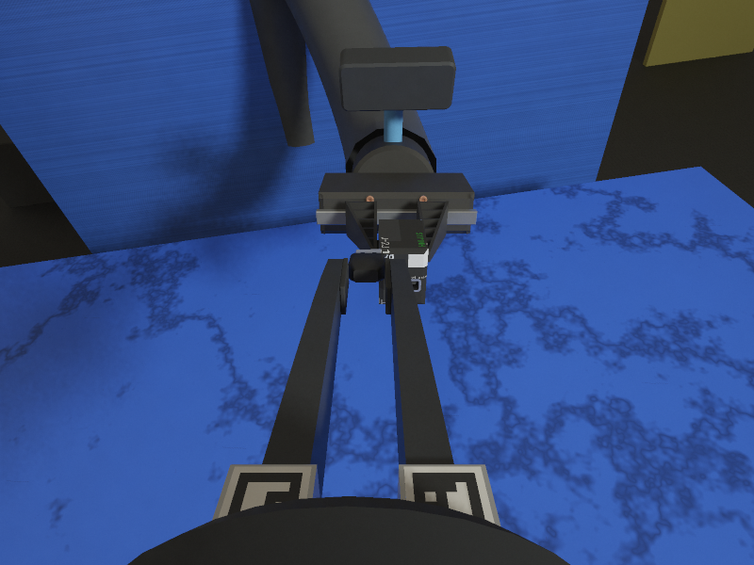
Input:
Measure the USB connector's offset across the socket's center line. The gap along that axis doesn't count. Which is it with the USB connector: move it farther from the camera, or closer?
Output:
Move it farther from the camera, 20 mm.

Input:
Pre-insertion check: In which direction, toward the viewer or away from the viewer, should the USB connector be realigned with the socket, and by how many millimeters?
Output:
Away from the viewer, 20 mm

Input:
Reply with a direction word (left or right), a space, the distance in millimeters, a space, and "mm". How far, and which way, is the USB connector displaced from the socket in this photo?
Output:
left 17 mm

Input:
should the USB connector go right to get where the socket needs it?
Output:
yes

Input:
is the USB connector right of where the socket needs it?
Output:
no

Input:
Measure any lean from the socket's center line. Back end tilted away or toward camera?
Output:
toward

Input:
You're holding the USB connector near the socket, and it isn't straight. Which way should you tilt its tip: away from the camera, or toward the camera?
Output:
toward
